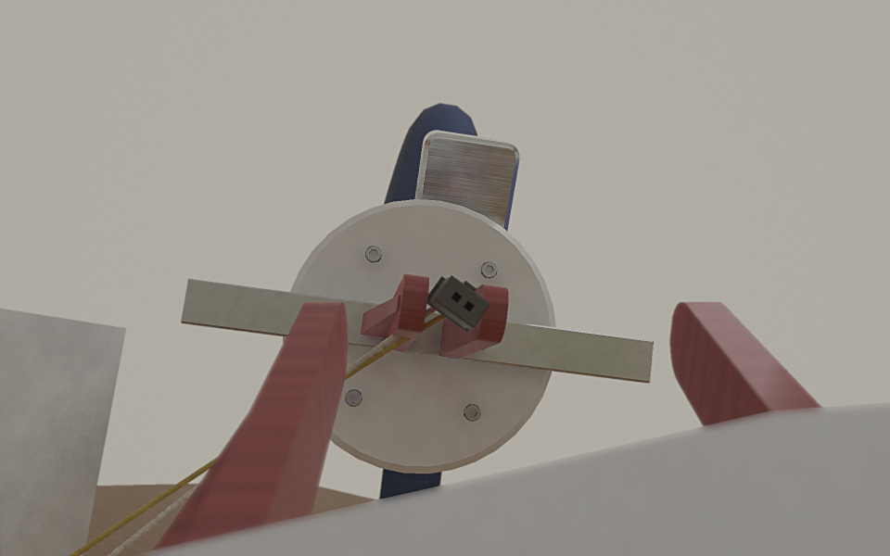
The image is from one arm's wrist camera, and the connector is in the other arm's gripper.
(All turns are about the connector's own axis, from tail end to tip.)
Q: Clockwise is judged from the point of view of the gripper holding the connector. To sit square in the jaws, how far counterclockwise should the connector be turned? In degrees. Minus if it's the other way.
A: -28

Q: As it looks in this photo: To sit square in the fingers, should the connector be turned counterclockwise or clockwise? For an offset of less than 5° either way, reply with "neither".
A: Counterclockwise
